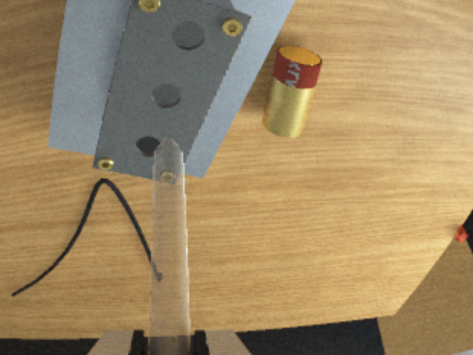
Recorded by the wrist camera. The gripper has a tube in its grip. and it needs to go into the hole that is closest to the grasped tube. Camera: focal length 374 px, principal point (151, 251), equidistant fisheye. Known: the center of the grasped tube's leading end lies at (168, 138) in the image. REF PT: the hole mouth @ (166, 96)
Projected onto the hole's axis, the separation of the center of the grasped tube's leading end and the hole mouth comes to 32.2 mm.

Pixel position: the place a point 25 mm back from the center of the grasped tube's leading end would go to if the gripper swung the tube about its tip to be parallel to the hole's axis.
(168, 196)

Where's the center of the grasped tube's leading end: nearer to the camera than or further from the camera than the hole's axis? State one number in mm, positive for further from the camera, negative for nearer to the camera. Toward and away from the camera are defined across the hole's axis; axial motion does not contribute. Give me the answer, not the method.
-4.0

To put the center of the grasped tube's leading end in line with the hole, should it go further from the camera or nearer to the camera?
Further

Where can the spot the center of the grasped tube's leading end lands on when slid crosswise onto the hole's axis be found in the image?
(167, 148)

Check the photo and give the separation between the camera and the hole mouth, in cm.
14.7 cm

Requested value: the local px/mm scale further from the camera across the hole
2.2

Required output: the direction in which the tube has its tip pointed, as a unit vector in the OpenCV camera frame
[0.02, -0.83, 0.56]

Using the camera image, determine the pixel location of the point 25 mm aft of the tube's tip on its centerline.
(168, 197)

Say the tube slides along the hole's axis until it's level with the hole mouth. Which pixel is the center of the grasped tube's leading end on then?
(167, 87)
